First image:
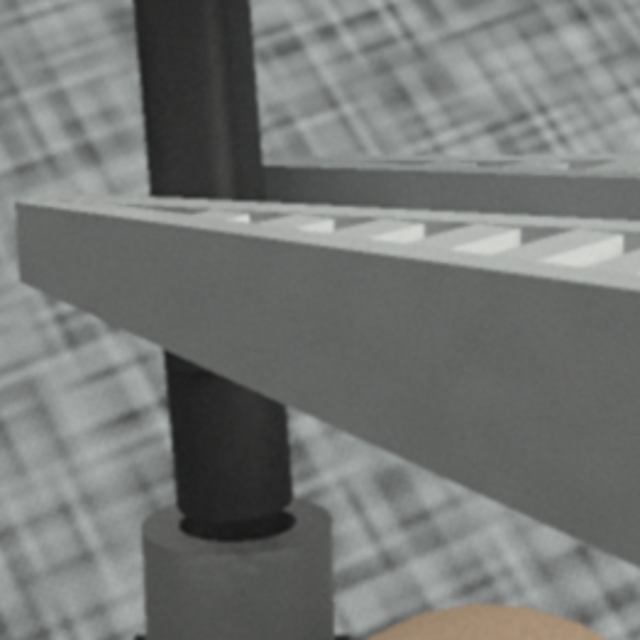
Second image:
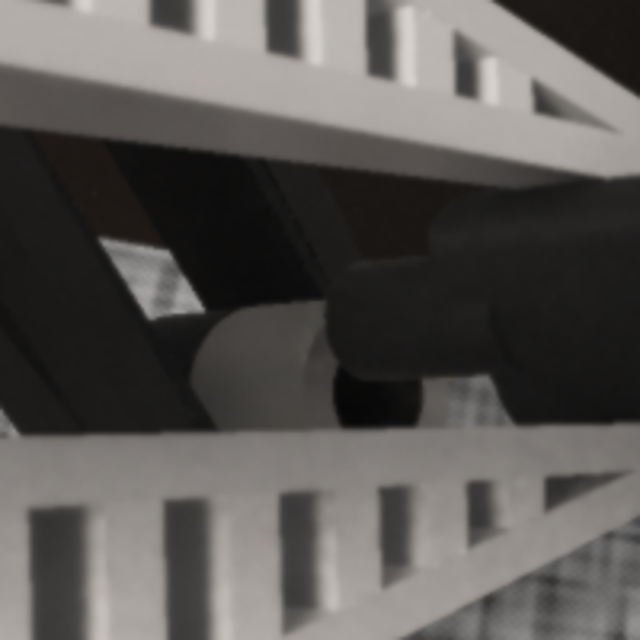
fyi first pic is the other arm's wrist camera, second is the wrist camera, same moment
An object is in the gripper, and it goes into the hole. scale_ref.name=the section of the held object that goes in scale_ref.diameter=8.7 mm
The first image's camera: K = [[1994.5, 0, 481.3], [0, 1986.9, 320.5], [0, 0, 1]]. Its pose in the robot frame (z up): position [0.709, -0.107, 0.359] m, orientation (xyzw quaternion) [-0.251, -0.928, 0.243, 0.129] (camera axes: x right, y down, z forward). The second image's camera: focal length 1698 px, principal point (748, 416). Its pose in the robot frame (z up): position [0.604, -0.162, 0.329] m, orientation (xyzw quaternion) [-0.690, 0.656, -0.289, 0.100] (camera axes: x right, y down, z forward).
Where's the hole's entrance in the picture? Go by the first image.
(237, 522)
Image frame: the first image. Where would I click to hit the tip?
(235, 505)
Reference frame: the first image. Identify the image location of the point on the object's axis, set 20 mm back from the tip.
(213, 238)
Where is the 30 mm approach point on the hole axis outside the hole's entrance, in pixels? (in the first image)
(226, 140)
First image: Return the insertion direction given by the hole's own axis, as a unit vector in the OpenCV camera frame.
[0.00, 0.97, 0.23]
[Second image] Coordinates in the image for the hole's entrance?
(379, 393)
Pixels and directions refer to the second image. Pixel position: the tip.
(365, 321)
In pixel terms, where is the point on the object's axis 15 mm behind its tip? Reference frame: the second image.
(529, 310)
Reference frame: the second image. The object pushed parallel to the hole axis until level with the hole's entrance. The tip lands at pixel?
(330, 324)
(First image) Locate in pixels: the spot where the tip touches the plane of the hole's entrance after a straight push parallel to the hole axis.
(237, 552)
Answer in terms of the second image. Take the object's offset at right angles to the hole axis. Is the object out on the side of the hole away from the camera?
No
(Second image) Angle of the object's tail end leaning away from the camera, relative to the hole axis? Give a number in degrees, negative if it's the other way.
4
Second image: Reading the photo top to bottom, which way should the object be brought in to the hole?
Toward the bottom
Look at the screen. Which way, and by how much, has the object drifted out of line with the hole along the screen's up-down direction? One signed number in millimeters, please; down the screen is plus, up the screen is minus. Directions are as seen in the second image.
-5.4 mm
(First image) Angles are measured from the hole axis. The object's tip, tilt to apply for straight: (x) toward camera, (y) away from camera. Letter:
y
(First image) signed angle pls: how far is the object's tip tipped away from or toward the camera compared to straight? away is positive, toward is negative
-3°
